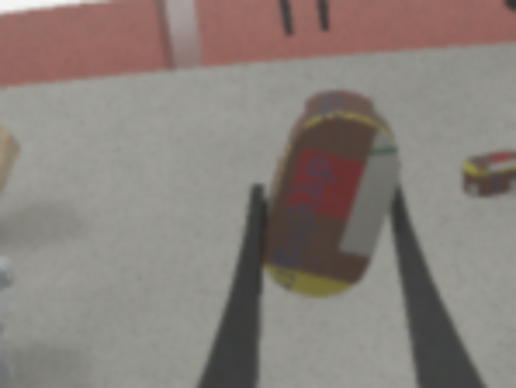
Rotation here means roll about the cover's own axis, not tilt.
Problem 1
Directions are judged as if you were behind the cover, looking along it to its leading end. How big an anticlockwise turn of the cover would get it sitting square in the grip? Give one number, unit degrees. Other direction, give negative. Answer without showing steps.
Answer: +19
